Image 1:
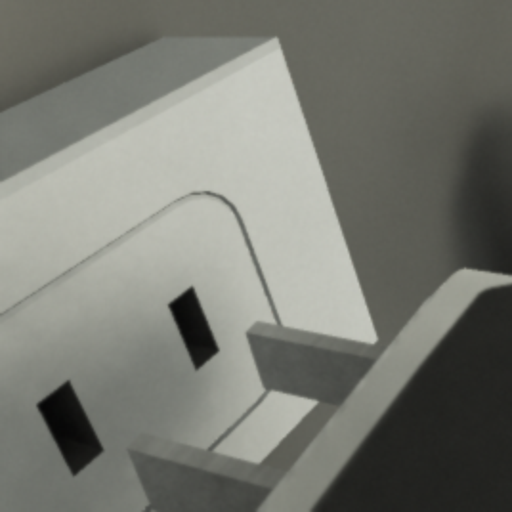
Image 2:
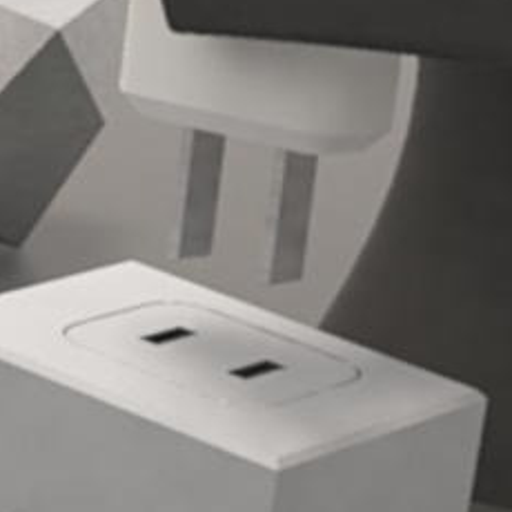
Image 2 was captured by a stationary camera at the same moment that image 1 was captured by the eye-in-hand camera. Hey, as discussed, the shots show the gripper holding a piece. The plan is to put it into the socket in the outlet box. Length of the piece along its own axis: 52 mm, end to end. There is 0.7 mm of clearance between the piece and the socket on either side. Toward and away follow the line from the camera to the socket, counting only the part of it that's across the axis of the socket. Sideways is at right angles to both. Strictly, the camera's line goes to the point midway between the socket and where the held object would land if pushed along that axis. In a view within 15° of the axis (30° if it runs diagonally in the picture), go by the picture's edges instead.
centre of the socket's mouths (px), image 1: [136, 375]
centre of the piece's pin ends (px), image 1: [204, 407]
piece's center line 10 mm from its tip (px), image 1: [304, 432]
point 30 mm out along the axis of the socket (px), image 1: [406, 443]
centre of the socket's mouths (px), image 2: [211, 352]
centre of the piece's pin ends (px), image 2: [233, 270]
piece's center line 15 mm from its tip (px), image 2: [250, 137]
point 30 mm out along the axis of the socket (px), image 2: [248, 95]
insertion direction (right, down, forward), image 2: [-0.12, 0.92, 0.37]
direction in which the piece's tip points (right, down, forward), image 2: [-0.11, 0.96, 0.25]
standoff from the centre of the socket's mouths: 10.1 mm
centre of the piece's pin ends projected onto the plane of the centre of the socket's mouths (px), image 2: [221, 356]
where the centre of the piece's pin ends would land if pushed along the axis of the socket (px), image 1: [124, 386]

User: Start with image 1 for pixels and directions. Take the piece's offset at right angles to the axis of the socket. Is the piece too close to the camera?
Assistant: Yes.

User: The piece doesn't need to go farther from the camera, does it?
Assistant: Yes, it does.

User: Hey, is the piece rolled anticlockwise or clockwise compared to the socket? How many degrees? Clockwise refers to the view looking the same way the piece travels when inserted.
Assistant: 0 degrees

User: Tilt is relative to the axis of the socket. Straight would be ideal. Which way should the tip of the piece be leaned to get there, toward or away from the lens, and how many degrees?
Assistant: Away from the lens, 7°

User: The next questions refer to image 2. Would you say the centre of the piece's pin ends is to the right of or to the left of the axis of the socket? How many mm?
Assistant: 1.1 mm right

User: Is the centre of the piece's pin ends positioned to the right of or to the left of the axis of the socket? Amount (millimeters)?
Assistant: 1.1 mm right
